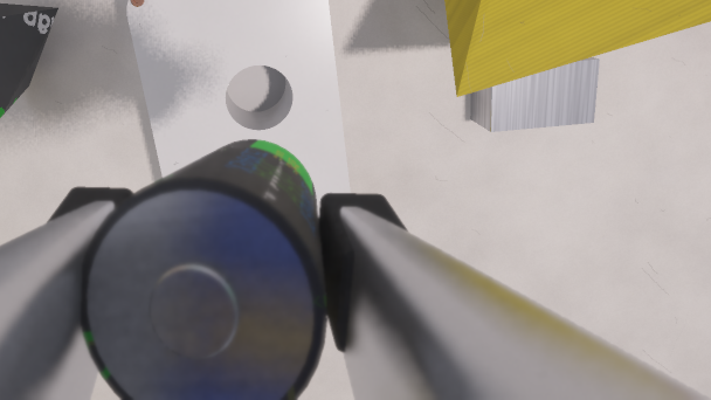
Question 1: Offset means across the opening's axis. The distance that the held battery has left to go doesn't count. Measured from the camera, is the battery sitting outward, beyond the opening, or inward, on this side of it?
Inward

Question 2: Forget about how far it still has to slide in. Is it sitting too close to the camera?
Yes

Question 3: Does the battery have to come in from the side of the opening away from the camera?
No

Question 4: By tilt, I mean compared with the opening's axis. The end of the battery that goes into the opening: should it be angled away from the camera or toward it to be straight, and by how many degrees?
Toward the camera, 17.3°

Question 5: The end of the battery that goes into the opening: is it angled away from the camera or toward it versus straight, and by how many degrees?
Away from the camera, 17.3°

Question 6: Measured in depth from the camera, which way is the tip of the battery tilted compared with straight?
Away from the camera

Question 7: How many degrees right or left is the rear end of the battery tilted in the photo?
6.7° left.

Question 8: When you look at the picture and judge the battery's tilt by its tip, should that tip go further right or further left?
The tip should go further left.

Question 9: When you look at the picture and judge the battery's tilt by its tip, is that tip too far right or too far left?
The tip is too far right.

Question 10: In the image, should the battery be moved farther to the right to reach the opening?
Yes

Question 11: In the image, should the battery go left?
No
